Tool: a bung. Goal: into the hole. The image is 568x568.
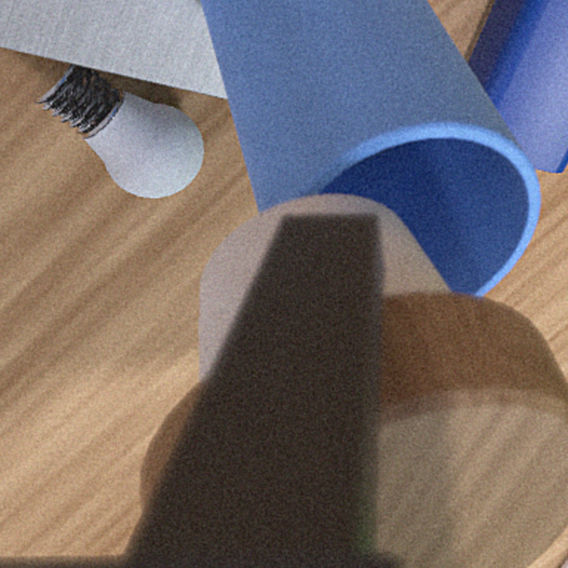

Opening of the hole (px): (414,237)
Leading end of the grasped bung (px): (309,274)
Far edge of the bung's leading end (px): (336,334)
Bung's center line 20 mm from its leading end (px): (352,409)
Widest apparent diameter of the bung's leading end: 218 px
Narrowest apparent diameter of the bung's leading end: 141 px
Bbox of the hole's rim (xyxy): [289, 137, 528, 326]
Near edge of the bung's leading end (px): (278,204)
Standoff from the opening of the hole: 0.0006 m
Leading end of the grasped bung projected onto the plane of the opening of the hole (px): (308,271)
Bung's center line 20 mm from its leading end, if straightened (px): (350,405)
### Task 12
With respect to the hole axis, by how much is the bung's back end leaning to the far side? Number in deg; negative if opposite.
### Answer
2.1
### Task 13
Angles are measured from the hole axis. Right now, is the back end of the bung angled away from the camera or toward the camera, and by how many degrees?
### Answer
Away from the camera, 2.1 degrees
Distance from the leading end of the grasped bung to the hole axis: 0.0135 m
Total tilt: 2.1°
